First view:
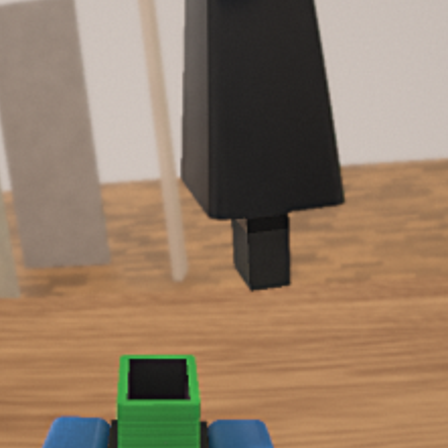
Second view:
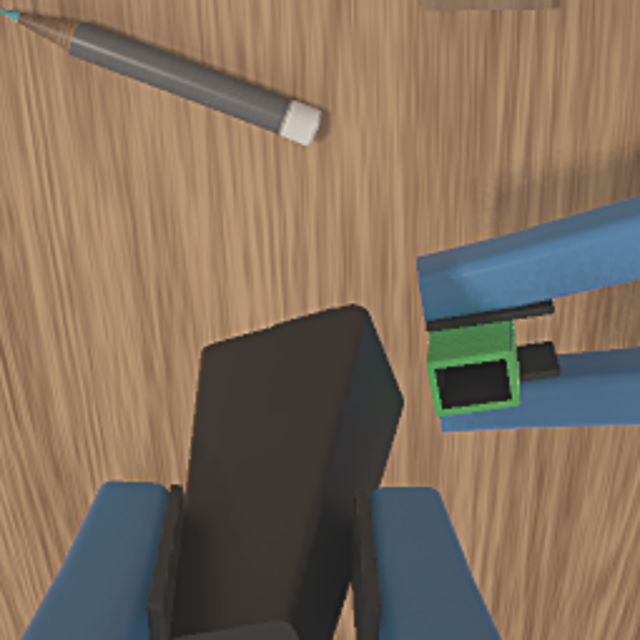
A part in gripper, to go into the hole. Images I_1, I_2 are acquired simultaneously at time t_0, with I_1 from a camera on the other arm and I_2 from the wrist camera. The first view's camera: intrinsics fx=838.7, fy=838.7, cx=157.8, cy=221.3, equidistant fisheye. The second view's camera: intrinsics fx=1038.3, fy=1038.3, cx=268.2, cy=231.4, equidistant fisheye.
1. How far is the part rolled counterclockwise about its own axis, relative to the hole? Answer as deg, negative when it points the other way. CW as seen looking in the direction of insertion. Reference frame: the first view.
8
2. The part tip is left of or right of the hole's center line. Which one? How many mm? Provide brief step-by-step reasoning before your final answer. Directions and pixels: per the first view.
Tip at (261, 277), hole at (158, 378)
Gap along the axis ≈ 6.3 mm
Pushed straight in, it lands at (260, 310)
Its miss has a component of 99.5 px right
Scale that way ≈ 6.16 px/mm
Offset = 99.5 / 6.16 = 16.2 mm
=> 16.2 mm right
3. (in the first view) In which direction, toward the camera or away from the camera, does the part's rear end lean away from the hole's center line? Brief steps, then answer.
If it were straight, the part would be seen about 70° from end-on
It's seen about 68° from end-on
Its rear end leans 70 - 68 = 2° toward the camera, so its tip points away from the camera
=> toward
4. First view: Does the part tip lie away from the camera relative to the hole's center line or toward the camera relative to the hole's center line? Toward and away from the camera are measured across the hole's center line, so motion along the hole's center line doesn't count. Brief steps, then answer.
The first view: tip at (261, 277), hole at (158, 378)
The second view: tip at (312, 331), hole at (473, 384)
Let g be the gap along the axis, d the offset away from the first view's camera, and s the offset to the right in the first view
s ≈ 16.1 mm
In the first view it looks 17.6 mm out along the axis: 0.89 g + 0.45 d - 0.03 s = 17.6
In the second view it looks -28.7 mm across the axis (right is positive): -1.0 d - 0.08 s = -28.7
Solving: g = 6.5 mm, d = 27.4 mm
=> away
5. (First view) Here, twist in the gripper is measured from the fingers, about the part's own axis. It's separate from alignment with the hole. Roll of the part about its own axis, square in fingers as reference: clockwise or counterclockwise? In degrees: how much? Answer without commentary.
23° counterclockwise
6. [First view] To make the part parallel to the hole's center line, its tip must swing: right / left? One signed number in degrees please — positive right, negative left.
-5
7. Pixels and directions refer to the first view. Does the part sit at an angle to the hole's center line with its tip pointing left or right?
right
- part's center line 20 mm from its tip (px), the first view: (256, 166)
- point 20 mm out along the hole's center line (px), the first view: (158, 249)
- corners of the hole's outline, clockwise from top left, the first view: (128, 358), (186, 358), (190, 399), (126, 400)
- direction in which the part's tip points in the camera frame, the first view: [0.08, 0.95, 0.31]
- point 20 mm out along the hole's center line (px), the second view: (472, 441)
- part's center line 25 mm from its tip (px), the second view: (296, 411)
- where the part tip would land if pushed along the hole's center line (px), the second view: (317, 316)
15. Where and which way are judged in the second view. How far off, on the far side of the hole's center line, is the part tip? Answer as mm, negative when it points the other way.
-9.0
